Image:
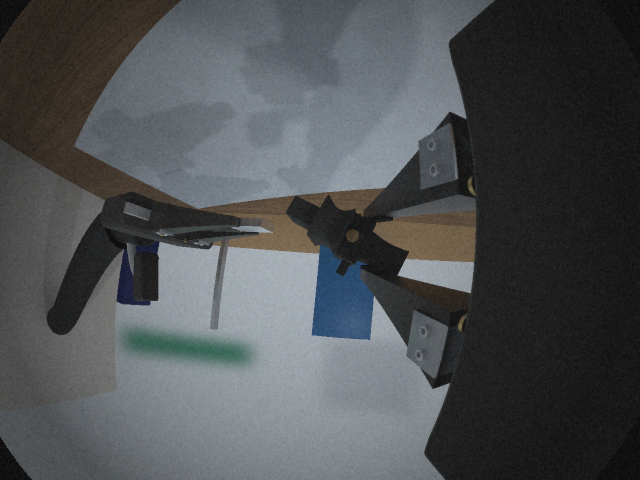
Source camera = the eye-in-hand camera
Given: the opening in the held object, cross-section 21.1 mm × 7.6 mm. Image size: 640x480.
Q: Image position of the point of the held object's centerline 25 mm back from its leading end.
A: [328, 227]
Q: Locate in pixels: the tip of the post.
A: [267, 225]
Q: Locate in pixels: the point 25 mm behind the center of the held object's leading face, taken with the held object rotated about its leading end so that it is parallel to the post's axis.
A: [332, 210]
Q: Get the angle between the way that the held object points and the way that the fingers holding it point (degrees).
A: 70
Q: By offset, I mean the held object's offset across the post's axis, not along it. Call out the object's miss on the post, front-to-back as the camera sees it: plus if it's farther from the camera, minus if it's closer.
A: -17.6 mm
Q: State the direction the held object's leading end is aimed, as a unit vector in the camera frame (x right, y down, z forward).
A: [-0.86, -0.47, 0.18]
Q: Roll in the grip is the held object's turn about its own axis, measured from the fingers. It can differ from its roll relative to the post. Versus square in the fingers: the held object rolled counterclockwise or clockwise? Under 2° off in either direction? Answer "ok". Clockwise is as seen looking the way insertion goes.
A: Clockwise
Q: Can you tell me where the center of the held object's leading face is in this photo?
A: [294, 209]
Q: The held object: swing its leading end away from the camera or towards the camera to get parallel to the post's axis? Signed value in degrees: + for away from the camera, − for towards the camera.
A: 5
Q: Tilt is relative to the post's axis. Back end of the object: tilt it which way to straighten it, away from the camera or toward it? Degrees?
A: Toward the camera, 5°
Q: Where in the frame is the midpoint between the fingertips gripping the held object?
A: [366, 243]
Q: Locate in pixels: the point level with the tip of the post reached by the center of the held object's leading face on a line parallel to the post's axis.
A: [255, 210]
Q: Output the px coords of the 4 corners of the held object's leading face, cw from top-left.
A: [295, 195], [302, 207], [293, 222], [285, 212]
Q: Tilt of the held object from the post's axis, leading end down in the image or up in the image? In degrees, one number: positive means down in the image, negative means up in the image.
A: -26
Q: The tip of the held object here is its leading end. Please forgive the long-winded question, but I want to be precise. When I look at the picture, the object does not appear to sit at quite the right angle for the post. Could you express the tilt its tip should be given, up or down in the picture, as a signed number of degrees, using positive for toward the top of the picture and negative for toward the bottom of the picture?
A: -26°
